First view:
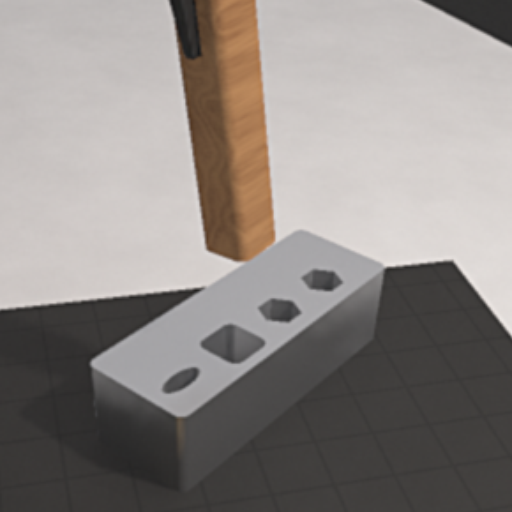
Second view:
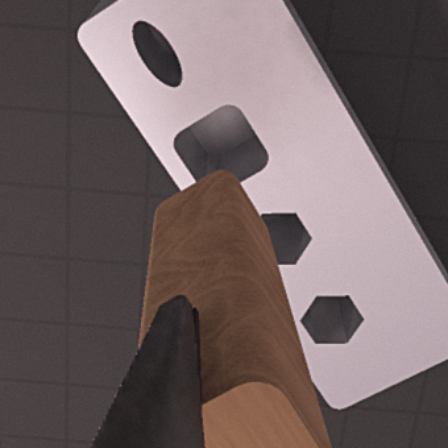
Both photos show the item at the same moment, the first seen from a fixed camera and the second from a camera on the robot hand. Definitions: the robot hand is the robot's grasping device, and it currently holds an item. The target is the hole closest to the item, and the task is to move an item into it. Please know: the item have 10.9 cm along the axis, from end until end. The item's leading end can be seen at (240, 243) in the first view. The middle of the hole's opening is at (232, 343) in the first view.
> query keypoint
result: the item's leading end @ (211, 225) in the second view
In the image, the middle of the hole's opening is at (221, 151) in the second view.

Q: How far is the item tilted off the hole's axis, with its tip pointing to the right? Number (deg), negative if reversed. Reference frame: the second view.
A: -3
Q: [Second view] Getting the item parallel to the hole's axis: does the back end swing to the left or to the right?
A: Left
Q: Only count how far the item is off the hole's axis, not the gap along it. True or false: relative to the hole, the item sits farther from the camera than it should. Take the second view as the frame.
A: True
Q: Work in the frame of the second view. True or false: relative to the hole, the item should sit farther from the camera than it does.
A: False
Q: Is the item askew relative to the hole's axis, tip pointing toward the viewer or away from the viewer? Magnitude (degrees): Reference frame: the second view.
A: Away, 7°
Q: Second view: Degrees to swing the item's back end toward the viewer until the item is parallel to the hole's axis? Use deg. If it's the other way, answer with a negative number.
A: -7
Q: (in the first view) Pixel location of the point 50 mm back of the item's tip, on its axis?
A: (227, 125)
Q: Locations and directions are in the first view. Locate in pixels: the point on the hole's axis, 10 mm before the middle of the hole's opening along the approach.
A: (233, 325)
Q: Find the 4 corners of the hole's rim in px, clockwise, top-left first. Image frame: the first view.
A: (195, 344), (229, 321), (269, 342), (236, 366)
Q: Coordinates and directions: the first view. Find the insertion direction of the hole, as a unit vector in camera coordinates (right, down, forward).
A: [-0.04, 0.76, 0.65]
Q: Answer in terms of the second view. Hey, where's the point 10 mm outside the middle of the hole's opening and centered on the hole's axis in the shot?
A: (220, 162)
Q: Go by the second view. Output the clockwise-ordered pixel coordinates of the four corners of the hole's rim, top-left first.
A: (166, 139), (233, 98), (274, 163), (208, 200)
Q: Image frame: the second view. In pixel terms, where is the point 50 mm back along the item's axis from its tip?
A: (218, 303)
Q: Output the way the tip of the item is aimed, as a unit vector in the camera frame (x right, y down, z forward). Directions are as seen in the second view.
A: [-0.01, -0.32, 0.95]
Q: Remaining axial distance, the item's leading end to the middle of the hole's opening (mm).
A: 51.2 mm
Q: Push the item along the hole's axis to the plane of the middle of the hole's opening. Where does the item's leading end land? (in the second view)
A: (215, 154)
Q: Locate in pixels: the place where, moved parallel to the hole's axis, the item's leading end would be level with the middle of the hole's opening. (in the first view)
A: (236, 345)
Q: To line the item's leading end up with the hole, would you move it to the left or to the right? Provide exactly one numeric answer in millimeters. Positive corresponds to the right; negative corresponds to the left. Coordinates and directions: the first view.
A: -1.6
